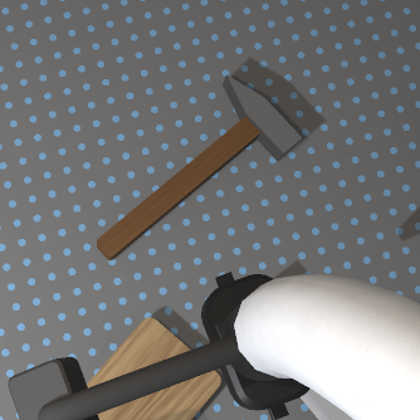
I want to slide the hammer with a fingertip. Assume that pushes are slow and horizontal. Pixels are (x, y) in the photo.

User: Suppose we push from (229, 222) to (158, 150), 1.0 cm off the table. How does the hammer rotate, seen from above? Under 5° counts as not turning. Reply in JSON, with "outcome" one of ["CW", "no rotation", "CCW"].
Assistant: {"outcome": "CW"}
